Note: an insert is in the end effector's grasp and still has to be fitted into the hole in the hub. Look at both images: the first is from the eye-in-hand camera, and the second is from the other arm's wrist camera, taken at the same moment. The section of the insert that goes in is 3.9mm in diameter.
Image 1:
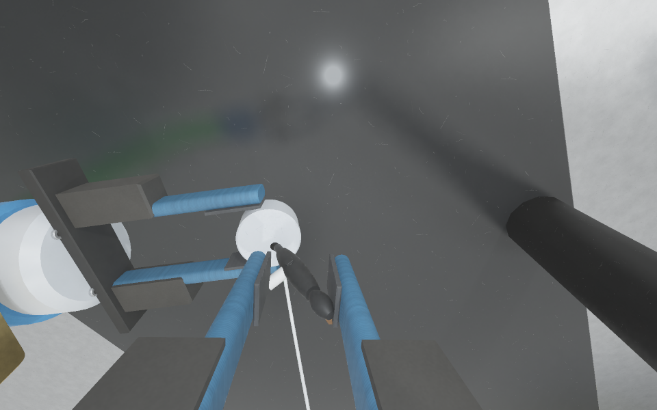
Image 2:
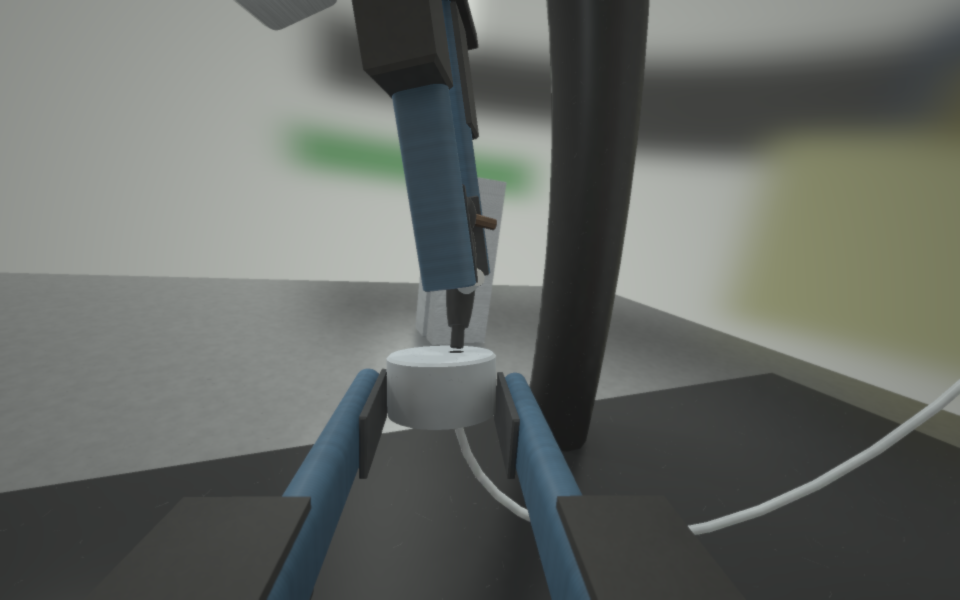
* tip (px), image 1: x=277, y=247
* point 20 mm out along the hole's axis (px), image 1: x=275, y=269
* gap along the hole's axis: 1.0 mm
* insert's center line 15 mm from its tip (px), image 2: x=460, y=298
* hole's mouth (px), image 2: x=456, y=351

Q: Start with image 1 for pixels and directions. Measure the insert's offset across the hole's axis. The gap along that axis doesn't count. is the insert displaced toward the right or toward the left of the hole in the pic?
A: toward the right

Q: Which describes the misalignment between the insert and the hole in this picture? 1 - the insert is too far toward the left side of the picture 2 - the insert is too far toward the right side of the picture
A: 2
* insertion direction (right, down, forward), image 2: [0.01, 1.00, 0.03]
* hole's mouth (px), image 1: x=274, y=246
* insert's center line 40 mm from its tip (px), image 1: x=316, y=298

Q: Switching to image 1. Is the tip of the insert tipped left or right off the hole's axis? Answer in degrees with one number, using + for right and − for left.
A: -19.2

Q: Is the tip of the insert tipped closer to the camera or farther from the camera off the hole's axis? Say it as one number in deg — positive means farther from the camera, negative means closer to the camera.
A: -1.4
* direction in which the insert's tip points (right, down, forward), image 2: [-0.05, 0.95, -0.30]
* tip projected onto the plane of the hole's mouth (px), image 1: x=277, y=246
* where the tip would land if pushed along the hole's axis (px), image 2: x=456, y=351
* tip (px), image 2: x=456, y=347
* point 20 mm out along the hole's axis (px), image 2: x=455, y=282
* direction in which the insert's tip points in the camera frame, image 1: [-0.51, -0.31, 0.80]
